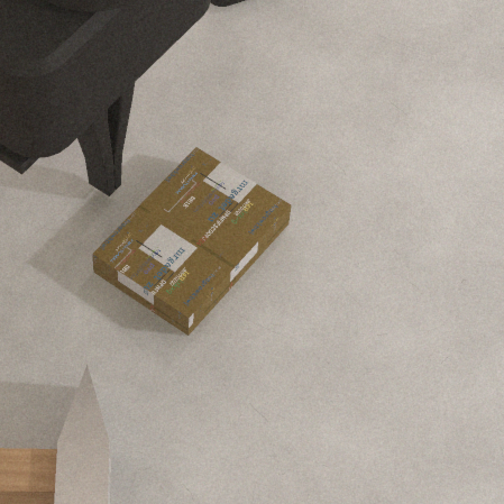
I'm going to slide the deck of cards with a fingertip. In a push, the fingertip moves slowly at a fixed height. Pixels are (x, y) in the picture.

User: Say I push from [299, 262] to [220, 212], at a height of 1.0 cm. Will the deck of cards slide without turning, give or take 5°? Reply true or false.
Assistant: false
